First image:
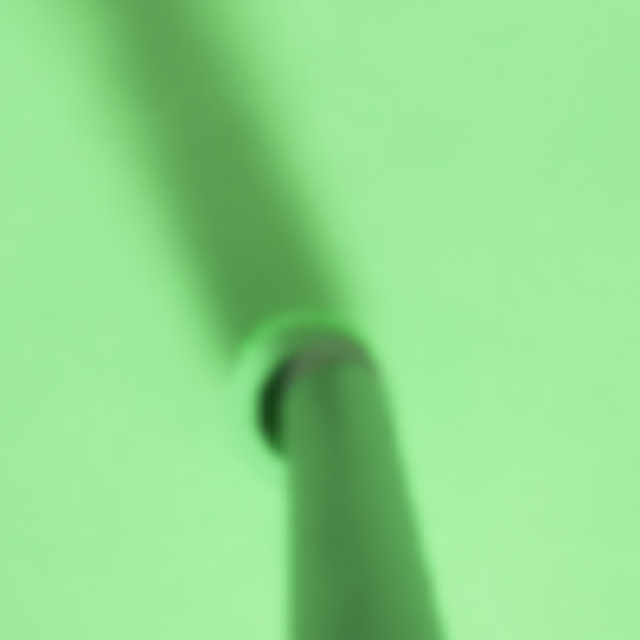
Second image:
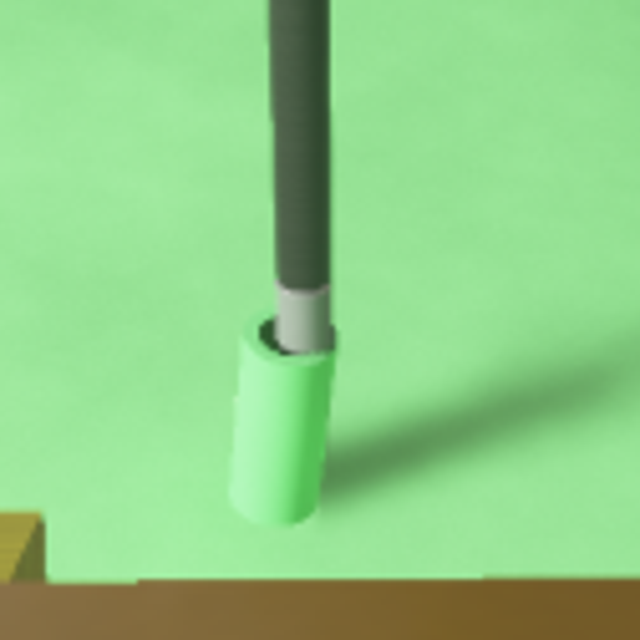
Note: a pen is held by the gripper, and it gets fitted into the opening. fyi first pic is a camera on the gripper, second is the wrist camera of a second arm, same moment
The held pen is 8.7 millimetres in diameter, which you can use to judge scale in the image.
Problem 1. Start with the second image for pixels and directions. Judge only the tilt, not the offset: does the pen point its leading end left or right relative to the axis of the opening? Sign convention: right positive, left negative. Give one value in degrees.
6
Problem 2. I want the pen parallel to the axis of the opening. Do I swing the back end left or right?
right
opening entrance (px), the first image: [311, 410]
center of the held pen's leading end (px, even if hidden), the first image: [335, 388]
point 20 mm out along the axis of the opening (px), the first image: [314, 428]
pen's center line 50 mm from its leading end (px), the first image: [349, 507]
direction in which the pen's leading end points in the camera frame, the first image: [0.03, -0.25, 0.97]
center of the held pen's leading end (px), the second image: [305, 340]
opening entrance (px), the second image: [291, 335]
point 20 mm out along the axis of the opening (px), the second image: [301, 232]
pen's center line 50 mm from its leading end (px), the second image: [299, 69]
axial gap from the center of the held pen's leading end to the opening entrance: 0.5 mm
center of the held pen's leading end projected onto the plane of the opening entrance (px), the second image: [305, 342]
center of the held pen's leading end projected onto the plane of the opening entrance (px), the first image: [335, 388]
